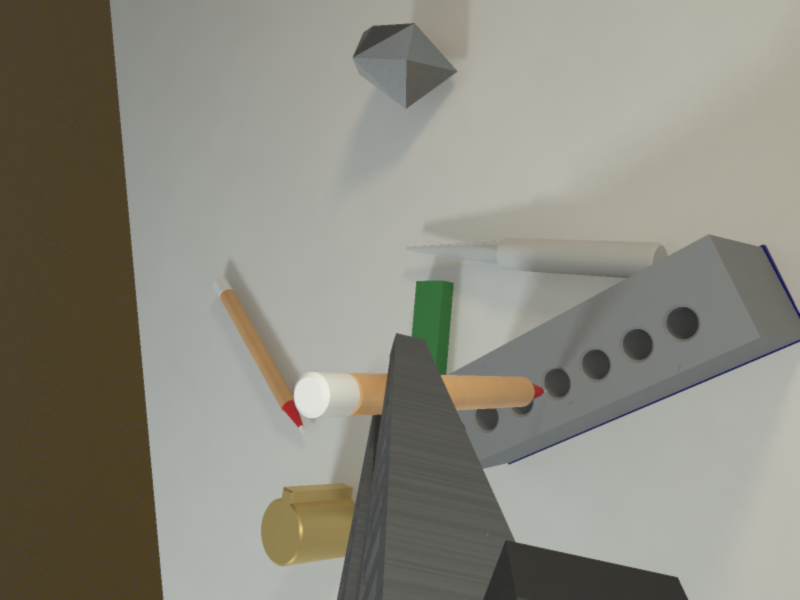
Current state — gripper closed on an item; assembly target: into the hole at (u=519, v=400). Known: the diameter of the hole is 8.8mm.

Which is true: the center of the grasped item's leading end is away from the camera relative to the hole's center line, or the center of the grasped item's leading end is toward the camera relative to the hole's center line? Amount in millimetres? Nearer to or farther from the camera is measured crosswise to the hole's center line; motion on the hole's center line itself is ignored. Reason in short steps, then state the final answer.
Leading end at [546, 391], hole at [519, 400]
Gap along the axis ≈ 1.1 mm
Pushed straight in, it lands at [547, 391]
Its miss has a component of 29.5 px toward the camera
Scale that way ≈ 2.81 px/mm
Offset = 29.5 / 2.81 = 10.5 mm
Answer: Toward, 10.5 mm

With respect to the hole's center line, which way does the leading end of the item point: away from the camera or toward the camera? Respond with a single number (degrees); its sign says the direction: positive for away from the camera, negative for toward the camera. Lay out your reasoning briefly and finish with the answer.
If it were straight, the item would be seen about 31° from end-on
It's seen about 22° from end-on
Its back end leans 31 - 22 = 9° toward the camera, so its leading end points away from the camera
Answer: 9

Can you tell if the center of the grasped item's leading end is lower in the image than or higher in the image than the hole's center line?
Higher

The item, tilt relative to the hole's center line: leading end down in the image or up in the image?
Down

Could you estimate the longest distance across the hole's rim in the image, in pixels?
29 px

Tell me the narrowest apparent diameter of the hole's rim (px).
24 px

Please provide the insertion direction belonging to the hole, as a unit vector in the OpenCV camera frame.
[0.66, 0.03, 0.75]
